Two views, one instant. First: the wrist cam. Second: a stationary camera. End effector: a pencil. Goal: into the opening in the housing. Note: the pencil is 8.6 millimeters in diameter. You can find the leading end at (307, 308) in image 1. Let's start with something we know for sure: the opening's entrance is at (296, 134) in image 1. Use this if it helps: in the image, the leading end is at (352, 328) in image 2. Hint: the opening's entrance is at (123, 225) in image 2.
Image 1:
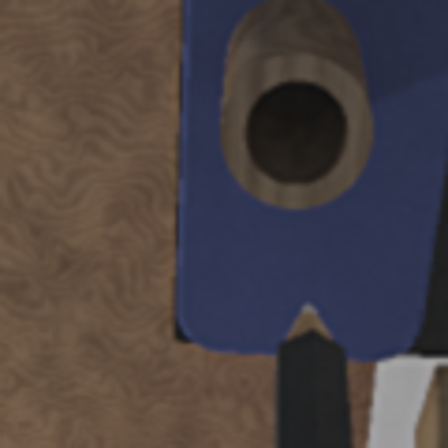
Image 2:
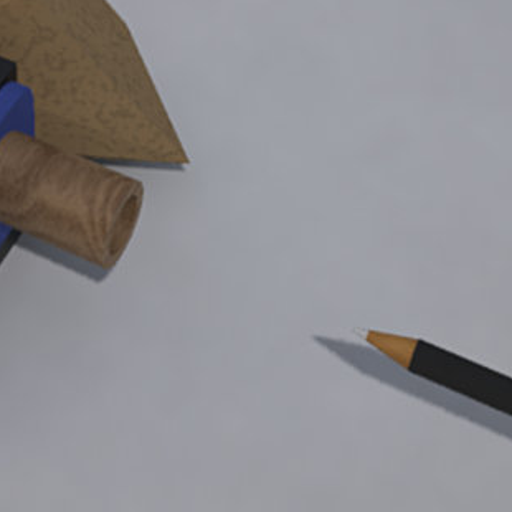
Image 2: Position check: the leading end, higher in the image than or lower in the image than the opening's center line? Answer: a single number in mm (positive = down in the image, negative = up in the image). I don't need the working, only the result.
+1.0
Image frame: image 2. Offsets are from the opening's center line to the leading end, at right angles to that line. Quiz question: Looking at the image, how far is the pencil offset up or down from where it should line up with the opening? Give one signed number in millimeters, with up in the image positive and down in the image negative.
-1.0 mm
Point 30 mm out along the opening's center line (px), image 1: (300, 207)
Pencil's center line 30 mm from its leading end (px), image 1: (312, 437)
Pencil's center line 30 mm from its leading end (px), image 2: (484, 385)
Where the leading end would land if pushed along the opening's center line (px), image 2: (121, 229)
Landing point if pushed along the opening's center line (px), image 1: (299, 140)
